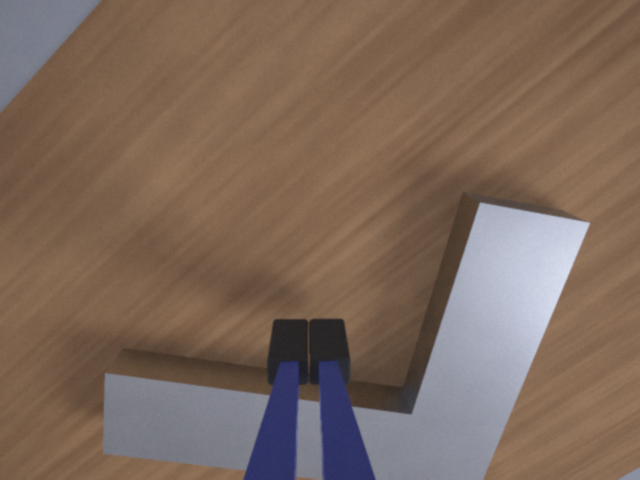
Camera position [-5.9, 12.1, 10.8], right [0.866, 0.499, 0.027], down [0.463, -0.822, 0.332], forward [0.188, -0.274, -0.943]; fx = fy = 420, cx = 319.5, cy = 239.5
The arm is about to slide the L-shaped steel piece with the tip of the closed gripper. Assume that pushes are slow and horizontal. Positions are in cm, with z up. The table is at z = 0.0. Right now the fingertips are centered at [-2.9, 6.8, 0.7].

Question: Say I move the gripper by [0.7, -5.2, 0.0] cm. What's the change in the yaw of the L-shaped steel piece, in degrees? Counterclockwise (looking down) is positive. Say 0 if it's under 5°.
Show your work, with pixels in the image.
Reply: The push goes from [308, 330] to [246, 468].
In the image, it goes mostly down.
The center of mass is at [365, 388].
The push's line passes left of the center of mass.
Pushing down, left of the center of mass, turns it counterclockwise.
Answer: 26
